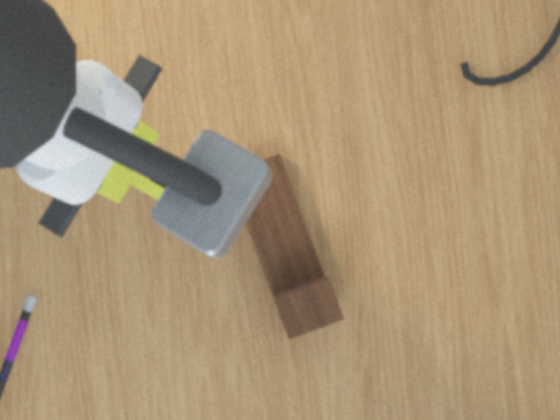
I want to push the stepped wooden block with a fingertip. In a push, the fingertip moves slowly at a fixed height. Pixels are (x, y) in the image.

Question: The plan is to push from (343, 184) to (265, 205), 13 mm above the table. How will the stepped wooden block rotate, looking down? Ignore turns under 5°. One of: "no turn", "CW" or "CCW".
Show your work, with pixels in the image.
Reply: In the image, it goes mostly left.
The center of mass is at (291, 266).
The push's line passes above the center of mass.
Pushing left, above the center of mass, turns it counterclockwise.
Answer: CCW
